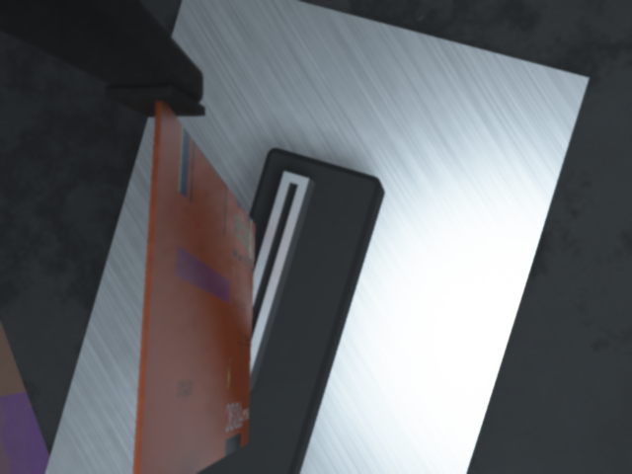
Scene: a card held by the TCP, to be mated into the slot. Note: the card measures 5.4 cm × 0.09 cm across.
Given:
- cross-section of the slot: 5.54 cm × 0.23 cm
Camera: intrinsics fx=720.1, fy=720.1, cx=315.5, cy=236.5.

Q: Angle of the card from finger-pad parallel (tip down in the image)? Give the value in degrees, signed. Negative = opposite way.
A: 11
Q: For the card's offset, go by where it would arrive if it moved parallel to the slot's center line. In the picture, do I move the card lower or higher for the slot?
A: Move it higher in the picture.
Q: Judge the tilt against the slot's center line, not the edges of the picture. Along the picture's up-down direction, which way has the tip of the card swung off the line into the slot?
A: Downward
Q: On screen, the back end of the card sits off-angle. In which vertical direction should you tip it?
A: Down
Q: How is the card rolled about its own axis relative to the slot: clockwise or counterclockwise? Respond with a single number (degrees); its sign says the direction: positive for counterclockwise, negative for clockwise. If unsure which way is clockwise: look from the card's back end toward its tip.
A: 17
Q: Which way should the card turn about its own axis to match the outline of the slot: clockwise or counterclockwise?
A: clockwise
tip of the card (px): [249, 330]
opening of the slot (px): [263, 284]
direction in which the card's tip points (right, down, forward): [0.07, 0.19, 0.98]
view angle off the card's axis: 10°
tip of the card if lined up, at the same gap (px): [255, 287]
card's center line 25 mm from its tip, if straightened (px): [224, 345]
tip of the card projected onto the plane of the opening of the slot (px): [258, 325]
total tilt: 11°
